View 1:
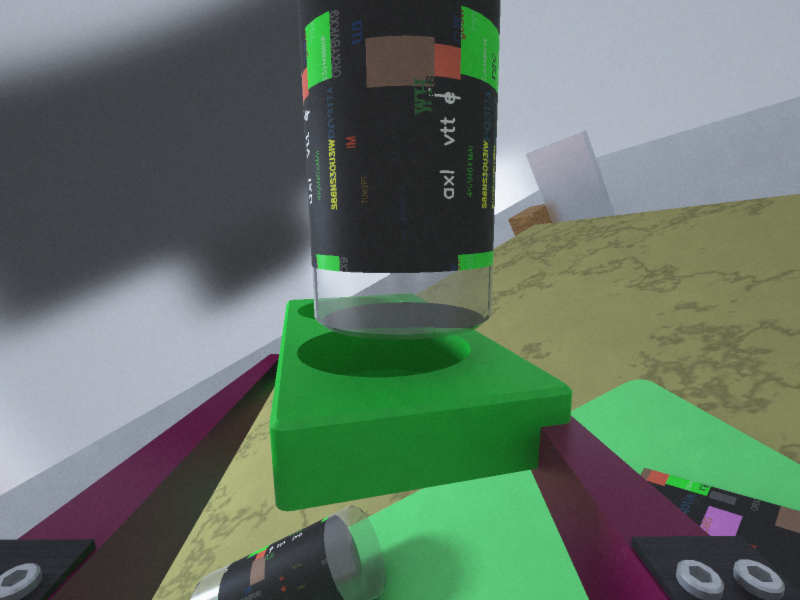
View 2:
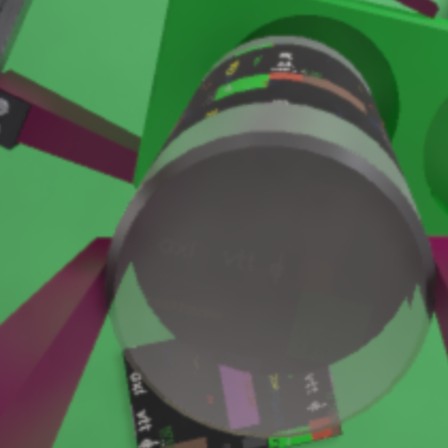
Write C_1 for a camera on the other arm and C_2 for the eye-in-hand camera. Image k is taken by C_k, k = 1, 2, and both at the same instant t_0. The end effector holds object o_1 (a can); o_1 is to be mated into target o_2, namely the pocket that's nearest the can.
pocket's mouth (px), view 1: (384, 345)
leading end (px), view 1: (402, 317)
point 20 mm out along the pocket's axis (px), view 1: (383, 288)
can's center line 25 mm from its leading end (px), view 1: (402, 240)
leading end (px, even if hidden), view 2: (283, 127)
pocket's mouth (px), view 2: (306, 108)
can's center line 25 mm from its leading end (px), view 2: (282, 149)
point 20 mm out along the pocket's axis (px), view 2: (306, 122)
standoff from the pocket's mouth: 11.0 mm
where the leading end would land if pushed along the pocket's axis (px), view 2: (284, 119)
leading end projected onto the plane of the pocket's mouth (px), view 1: (403, 349)
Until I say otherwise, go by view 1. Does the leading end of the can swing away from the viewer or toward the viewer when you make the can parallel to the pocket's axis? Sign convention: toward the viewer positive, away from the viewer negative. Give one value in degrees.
0
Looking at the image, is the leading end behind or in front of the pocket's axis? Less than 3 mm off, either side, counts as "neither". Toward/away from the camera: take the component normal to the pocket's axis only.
in front
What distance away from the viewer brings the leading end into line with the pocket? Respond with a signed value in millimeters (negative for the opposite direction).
4.6
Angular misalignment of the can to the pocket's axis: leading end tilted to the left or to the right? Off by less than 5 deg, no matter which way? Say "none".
none
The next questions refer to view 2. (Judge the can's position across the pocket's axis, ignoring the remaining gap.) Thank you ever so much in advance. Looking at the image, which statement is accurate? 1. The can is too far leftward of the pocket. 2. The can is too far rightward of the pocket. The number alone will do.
1
